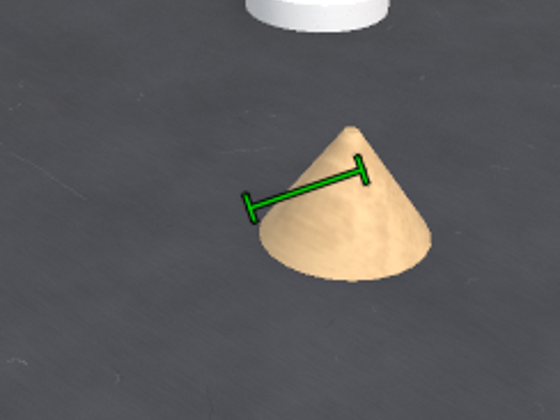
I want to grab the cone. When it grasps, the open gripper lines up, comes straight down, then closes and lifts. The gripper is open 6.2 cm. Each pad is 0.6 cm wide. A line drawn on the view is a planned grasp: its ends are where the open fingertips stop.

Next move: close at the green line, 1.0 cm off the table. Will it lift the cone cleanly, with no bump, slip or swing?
No
